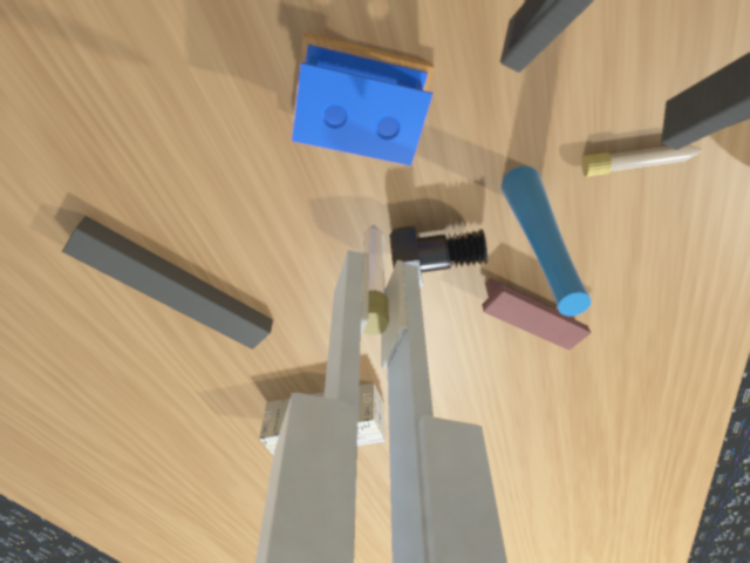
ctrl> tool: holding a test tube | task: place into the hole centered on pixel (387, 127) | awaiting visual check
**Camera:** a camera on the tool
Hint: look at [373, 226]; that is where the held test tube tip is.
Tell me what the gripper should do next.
Shift the test tube 6.5 mm right and 26.7 mm to the near side. Then slide it straight in.
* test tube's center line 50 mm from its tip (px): [372, 315]
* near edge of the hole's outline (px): [387, 117]
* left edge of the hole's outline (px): [376, 128]
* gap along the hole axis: 31.8 mm
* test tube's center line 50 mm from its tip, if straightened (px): [372, 315]
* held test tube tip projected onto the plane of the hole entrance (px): [373, 185]
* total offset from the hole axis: 27.5 mm
